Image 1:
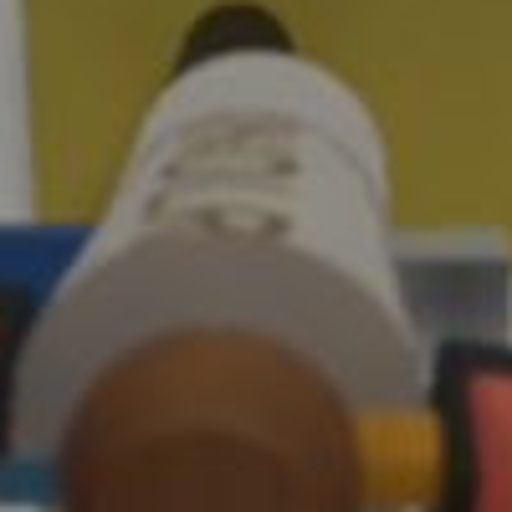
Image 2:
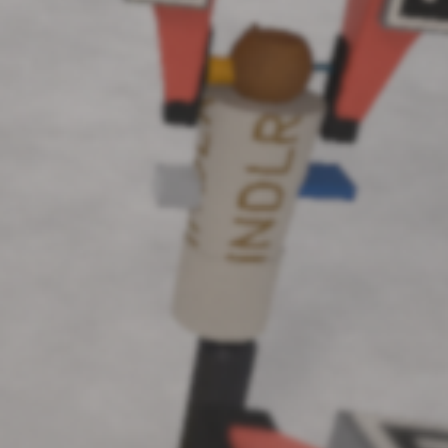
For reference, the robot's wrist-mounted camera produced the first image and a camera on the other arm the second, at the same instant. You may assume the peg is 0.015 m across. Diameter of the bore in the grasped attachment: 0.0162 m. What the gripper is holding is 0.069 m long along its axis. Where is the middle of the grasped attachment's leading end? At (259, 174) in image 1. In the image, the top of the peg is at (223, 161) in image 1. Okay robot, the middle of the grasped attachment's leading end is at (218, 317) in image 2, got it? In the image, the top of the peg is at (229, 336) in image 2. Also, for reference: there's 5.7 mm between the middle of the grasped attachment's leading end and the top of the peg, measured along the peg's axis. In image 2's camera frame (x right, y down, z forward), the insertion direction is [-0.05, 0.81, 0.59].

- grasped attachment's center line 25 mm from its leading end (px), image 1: (245, 264)
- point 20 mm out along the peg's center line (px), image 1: (215, 210)
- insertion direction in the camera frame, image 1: [-0.04, -0.29, 0.95]
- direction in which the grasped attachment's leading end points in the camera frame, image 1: [-0.01, -0.36, 0.93]
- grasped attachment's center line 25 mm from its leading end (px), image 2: (237, 224)
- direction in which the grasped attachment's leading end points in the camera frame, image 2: [-0.08, 0.85, 0.53]
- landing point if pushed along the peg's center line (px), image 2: (214, 336)
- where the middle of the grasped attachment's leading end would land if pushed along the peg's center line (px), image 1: (260, 161)
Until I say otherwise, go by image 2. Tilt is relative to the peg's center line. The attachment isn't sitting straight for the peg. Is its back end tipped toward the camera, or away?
Away
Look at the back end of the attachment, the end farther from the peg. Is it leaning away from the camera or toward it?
Away
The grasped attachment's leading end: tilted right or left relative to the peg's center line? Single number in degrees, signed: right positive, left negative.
-1
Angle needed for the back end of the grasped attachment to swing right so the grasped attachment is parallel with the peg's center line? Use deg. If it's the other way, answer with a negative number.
-1
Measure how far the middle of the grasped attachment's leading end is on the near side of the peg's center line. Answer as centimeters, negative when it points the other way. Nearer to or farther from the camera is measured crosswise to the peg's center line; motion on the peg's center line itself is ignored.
0.1
